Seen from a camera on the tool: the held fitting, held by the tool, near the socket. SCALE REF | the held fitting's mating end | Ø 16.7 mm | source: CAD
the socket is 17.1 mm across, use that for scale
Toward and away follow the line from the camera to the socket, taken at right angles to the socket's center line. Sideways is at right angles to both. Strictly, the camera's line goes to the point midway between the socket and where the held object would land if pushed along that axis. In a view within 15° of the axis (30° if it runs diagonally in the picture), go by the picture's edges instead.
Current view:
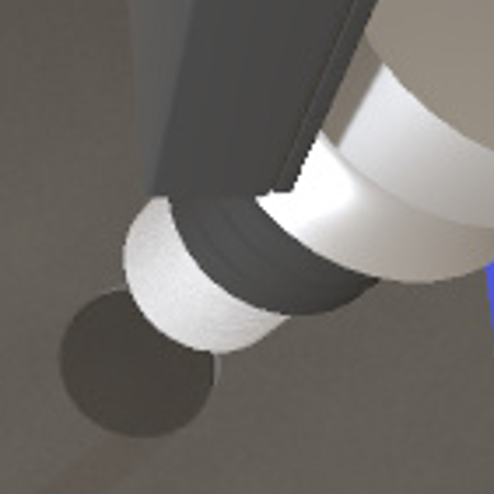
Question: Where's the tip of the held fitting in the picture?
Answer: [204, 271]
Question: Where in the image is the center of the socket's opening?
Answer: [138, 360]
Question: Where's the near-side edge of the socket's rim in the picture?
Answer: [105, 426]
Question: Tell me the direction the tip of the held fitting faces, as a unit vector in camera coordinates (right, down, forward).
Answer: [-0.20, 0.35, 0.91]
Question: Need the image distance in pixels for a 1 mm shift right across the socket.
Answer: 9.2
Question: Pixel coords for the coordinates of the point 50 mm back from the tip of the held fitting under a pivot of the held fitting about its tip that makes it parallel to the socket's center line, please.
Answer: [319, 48]
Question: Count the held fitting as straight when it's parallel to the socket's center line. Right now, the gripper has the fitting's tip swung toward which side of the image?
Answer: Left
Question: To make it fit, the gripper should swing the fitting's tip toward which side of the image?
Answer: Right
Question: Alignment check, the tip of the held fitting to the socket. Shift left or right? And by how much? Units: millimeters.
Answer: left, 1.9 mm
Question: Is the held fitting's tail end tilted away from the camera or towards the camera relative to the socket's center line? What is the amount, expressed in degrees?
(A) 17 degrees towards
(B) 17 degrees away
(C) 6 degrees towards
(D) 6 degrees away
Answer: D
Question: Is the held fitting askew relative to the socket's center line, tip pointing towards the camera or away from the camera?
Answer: towards
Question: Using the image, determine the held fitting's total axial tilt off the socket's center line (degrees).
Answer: 12 degrees
